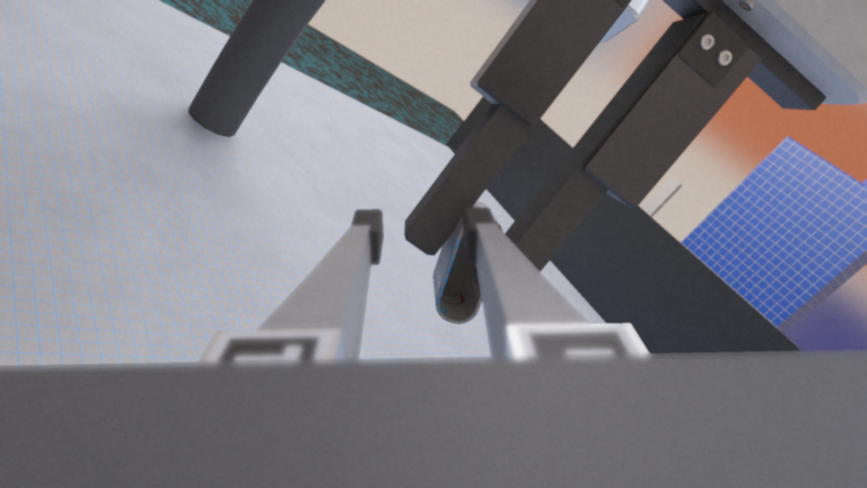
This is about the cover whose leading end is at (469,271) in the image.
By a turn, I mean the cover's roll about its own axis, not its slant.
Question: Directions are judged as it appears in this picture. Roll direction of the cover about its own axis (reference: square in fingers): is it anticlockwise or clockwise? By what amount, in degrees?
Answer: anticlockwise, 18.9 degrees
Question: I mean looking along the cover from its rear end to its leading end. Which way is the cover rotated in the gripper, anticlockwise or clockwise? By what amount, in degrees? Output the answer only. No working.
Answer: clockwise, 18.9 degrees
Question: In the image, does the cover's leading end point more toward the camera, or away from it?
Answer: toward
